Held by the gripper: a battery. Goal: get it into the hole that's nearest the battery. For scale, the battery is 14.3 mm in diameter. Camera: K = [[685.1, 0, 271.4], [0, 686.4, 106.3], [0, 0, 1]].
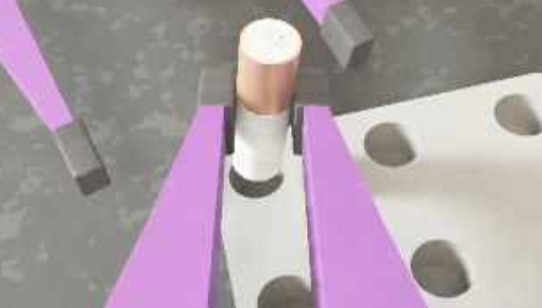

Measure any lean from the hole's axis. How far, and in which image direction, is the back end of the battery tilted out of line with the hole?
8° to the right
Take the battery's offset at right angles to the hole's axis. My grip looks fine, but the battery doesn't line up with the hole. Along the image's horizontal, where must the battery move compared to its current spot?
To the left of it.
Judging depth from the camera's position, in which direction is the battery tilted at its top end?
Toward the camera's position
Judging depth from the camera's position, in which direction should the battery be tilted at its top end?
Away from the camera's position
